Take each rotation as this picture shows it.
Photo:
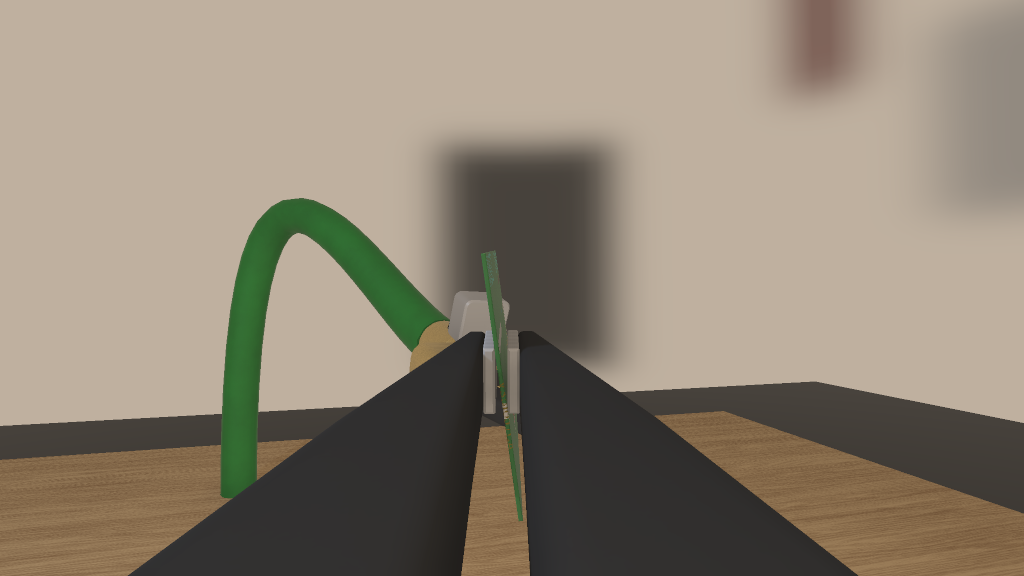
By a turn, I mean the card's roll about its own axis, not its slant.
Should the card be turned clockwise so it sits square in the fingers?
yes
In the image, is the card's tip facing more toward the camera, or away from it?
away
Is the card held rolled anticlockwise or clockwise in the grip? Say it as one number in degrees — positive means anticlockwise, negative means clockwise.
7
